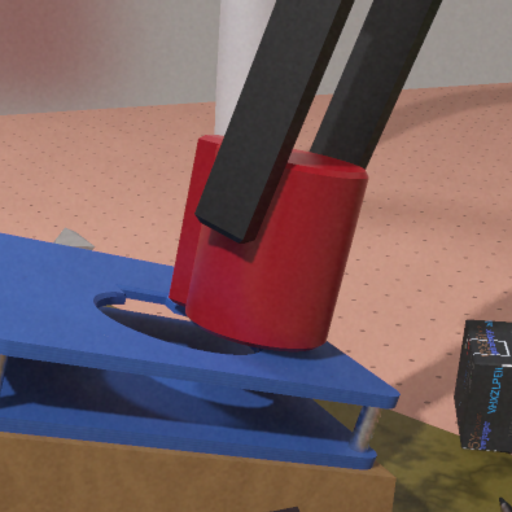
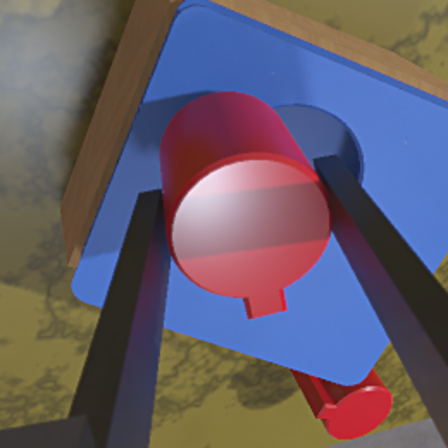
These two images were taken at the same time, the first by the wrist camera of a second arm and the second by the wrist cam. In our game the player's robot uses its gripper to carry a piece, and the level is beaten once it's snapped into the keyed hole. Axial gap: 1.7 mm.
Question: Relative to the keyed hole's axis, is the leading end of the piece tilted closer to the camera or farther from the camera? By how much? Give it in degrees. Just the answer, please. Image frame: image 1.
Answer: farther, 2 degrees
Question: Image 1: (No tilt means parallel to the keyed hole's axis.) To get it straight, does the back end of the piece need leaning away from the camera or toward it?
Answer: Away from the camera
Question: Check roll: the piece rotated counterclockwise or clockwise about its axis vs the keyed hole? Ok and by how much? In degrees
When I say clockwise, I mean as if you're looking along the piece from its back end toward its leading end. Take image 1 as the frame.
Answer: counterclockwise, 34 degrees
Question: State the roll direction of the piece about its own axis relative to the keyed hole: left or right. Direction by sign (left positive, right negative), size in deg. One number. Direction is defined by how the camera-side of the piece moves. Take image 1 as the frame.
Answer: -34
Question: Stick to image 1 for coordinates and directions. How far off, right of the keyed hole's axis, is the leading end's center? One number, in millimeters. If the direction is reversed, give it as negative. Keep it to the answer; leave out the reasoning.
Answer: 19
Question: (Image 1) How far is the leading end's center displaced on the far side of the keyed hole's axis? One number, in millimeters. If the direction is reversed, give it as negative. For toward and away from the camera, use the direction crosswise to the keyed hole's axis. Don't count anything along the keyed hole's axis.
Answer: 10
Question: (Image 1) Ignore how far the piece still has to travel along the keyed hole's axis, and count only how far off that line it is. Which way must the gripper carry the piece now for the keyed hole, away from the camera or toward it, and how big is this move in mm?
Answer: Toward the camera, 10 mm.
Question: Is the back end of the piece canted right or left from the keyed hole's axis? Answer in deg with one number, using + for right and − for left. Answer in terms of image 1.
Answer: -5
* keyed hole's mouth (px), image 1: (179, 321)
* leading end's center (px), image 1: (254, 327)
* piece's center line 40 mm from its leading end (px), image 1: (290, 170)
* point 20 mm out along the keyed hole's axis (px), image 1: (201, 243)
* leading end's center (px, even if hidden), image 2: (224, 151)
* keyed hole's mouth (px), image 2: (289, 175)
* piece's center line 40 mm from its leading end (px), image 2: (249, 224)
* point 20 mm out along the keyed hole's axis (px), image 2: (302, 206)
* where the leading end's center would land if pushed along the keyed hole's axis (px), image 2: (223, 149)
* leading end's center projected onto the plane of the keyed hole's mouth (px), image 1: (252, 334)
